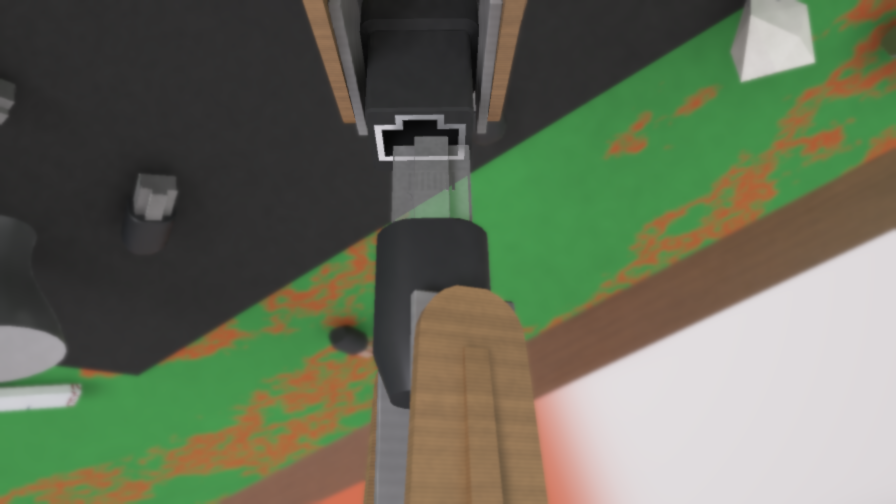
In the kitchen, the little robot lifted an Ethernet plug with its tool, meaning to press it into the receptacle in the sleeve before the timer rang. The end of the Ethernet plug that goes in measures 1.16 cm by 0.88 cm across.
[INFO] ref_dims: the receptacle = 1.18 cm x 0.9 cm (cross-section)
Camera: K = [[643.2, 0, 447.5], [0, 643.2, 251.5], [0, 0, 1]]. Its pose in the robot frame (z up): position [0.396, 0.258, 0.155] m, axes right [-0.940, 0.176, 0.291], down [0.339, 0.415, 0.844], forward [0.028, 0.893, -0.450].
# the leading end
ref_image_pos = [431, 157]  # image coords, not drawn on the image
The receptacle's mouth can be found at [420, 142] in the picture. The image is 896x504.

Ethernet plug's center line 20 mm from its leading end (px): [432, 270]
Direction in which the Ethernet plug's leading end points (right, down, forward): [-0.02, -0.88, 0.48]
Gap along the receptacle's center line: 2 mm
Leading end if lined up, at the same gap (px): [420, 151]
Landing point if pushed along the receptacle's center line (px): [431, 148]
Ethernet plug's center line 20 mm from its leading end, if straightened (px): [432, 270]

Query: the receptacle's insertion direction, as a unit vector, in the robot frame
[-0.26, 0.06, -0.96]

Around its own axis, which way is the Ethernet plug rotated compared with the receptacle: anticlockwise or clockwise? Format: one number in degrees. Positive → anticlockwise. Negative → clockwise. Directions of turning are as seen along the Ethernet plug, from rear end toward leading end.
-0.3

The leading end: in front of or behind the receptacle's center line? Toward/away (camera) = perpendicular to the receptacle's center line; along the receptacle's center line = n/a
Behind

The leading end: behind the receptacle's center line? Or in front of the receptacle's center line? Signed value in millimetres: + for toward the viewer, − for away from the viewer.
-1

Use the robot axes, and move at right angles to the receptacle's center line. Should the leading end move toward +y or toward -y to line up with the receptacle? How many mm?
-y, 2 mm

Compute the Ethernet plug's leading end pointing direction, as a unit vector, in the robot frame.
[-0.26, 0.06, -0.96]

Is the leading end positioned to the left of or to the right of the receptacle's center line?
Right

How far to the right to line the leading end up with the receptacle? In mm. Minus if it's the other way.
-2

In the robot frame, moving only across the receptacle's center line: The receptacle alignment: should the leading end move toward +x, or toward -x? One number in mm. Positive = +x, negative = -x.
1
